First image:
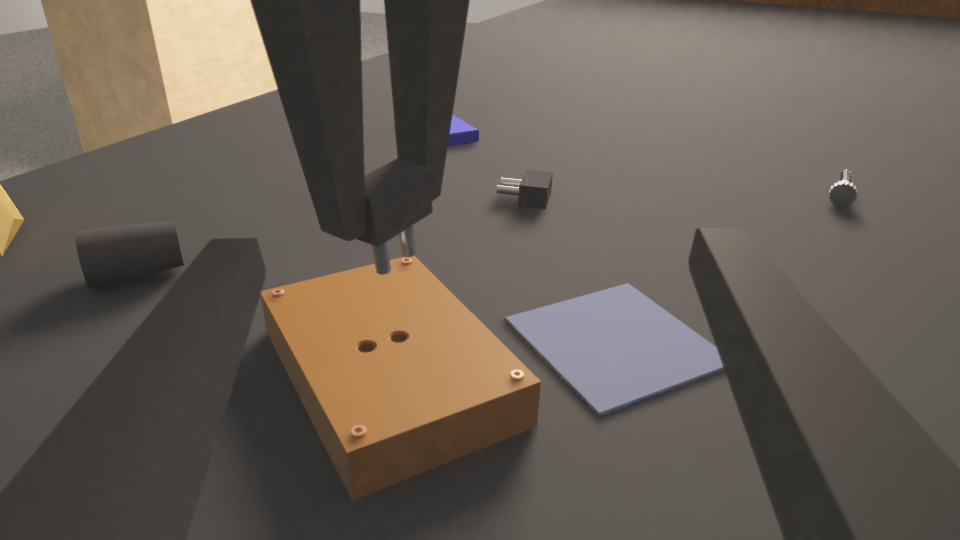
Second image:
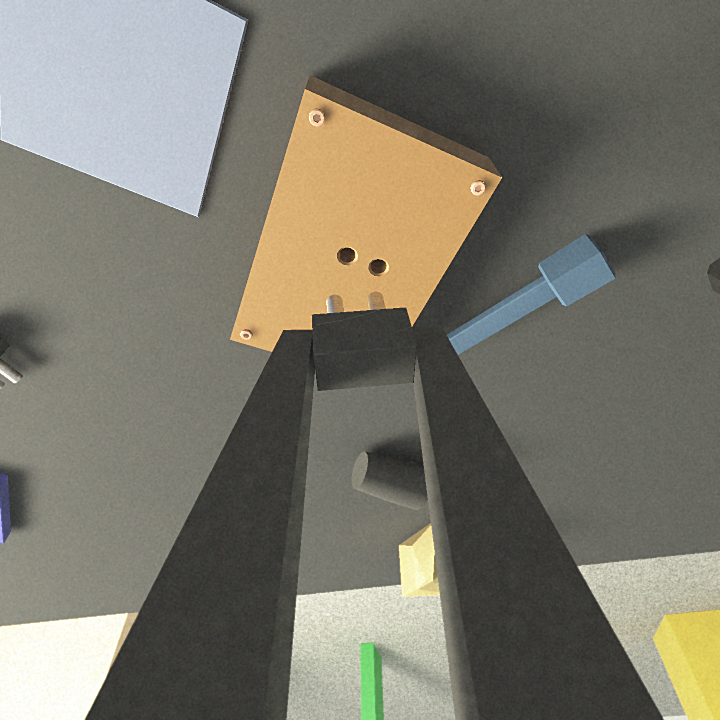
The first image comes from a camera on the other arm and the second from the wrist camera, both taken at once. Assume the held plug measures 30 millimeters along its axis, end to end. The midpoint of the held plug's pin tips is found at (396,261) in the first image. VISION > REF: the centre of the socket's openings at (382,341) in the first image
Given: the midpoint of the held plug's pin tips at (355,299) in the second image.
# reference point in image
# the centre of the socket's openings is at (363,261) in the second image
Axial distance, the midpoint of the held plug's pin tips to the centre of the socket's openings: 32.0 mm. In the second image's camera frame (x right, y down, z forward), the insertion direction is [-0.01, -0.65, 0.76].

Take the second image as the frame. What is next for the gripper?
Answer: Tilt the held plug's tail end 5.2° left and 2.0° toward the camera, pivoting on its tip. Turn it 23.5° clockwise, as seen from its tail end. Move the held plug 3 mm right and 6 mm away from the camera. Then slide it straight in.

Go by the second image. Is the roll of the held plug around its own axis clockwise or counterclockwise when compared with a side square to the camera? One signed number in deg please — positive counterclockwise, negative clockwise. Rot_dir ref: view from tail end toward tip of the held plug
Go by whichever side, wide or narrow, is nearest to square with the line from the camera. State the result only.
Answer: -5.8
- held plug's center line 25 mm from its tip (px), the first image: (385,191)
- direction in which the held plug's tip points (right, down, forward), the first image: [0.06, 0.84, 0.53]
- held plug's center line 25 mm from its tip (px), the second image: (364,357)
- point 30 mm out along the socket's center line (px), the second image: (364,311)
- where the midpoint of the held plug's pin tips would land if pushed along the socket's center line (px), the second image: (354,247)
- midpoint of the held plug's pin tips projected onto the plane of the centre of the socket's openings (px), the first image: (400,343)

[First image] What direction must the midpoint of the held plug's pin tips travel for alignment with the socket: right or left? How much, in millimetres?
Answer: left, 6 mm
